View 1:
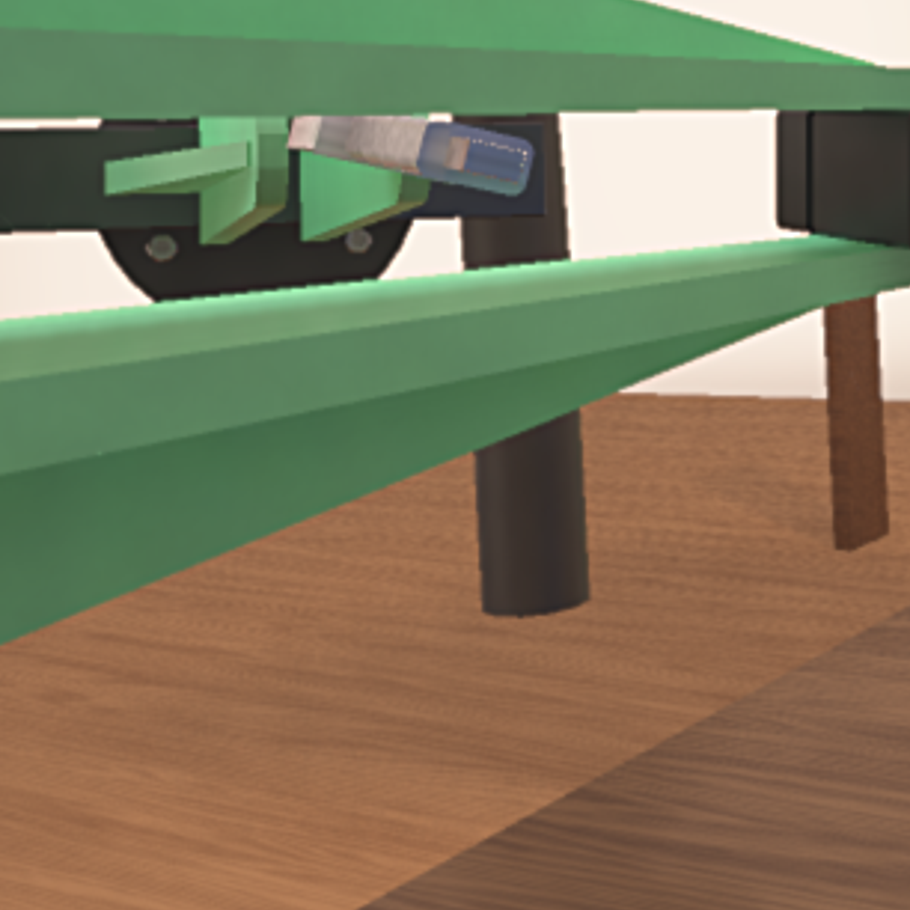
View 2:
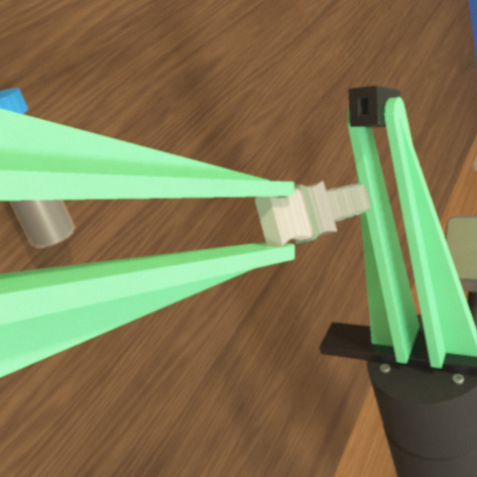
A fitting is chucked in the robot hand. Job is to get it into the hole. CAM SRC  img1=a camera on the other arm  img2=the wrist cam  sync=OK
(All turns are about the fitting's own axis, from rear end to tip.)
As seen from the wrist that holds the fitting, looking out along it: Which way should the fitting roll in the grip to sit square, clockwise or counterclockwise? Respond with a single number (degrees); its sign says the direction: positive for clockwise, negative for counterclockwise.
14
